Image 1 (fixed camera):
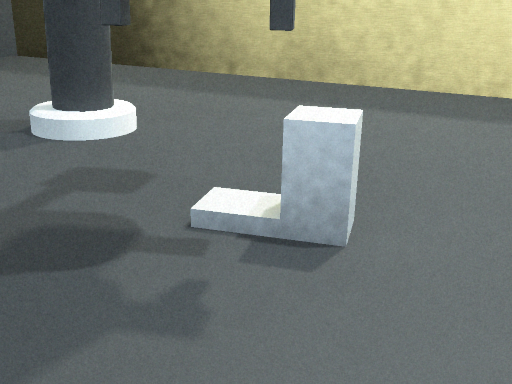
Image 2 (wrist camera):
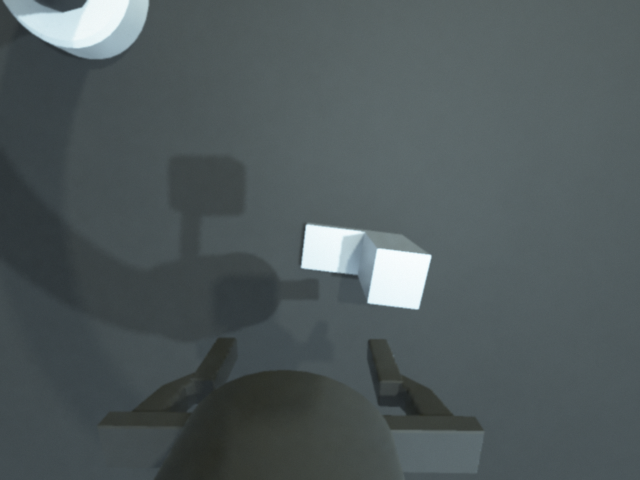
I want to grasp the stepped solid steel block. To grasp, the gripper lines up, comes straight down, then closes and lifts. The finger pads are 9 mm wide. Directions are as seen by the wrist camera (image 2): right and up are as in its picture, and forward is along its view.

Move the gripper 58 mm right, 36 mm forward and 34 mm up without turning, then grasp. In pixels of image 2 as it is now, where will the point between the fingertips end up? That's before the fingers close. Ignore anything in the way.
[396, 272]

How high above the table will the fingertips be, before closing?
57 mm

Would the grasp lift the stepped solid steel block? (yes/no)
yes
